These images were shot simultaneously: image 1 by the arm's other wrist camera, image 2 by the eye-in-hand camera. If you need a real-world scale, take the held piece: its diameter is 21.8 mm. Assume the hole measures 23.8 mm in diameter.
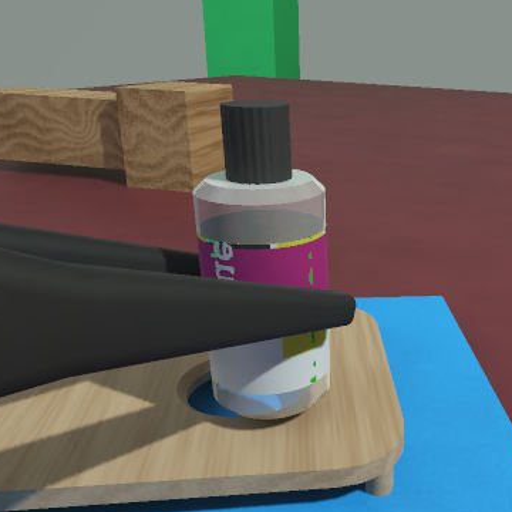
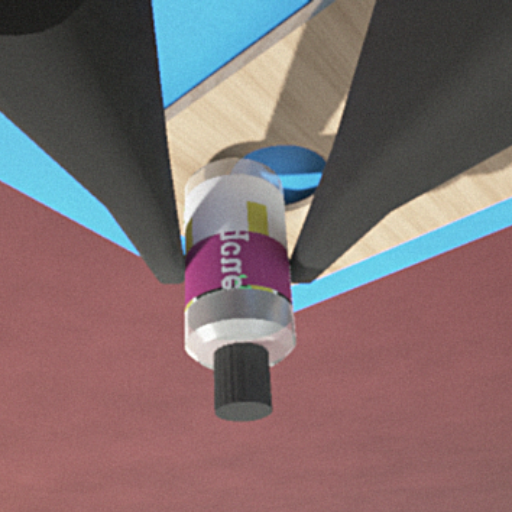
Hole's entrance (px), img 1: x=246, y=381
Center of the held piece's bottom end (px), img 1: x=273, y=394
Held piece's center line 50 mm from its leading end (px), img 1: x=256, y=127
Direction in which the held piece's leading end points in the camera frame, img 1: [-0.02, 0.93, 0.38]
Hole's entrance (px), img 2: x=279, y=187
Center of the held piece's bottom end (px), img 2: x=233, y=185
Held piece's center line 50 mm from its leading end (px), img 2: x=242, y=393
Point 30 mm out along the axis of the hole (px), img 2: x=287, y=300
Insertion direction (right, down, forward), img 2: [-0.02, -0.91, 0.42]
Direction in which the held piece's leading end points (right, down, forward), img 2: [-0.03, -0.90, 0.44]
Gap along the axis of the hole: 2.4 mm
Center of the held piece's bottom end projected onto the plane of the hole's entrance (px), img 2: x=233, y=177
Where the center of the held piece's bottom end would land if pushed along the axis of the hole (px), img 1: x=273, y=404

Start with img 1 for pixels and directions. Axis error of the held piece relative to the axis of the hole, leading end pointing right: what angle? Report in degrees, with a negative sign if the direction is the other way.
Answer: 1

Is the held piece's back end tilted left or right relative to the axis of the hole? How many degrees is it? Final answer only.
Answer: Left, 1°

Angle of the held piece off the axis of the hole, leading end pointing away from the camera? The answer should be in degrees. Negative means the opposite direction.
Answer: 0

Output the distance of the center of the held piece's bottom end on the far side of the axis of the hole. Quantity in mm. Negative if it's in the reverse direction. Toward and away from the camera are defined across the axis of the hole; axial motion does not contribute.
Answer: -10.3
